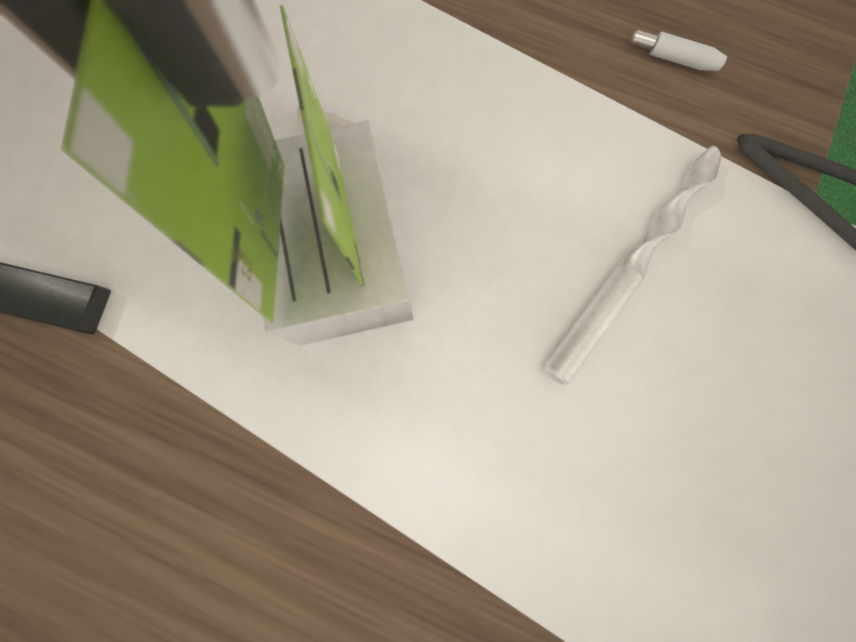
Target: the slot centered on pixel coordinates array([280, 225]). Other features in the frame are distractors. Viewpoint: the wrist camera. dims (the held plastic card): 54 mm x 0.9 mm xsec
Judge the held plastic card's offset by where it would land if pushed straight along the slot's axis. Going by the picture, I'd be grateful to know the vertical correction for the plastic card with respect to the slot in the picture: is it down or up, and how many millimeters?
Up, 8.0 mm

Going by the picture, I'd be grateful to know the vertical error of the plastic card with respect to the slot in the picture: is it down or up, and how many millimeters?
Down, 8.0 mm

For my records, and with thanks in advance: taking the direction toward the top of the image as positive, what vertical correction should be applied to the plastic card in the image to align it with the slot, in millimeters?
+8.0 mm

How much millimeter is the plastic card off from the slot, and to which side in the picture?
1.9 mm to the right

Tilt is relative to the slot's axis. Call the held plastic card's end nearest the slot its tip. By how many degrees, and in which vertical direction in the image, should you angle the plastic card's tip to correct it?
2° up

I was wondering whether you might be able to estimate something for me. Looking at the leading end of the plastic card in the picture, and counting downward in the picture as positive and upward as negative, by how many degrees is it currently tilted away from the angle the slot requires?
+2°

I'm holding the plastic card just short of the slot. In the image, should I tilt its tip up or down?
Up

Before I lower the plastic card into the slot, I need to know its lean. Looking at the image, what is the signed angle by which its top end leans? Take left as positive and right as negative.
-7°

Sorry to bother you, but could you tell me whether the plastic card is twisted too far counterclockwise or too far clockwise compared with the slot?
Clockwise

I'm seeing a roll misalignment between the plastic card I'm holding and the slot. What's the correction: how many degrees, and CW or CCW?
13° CCW
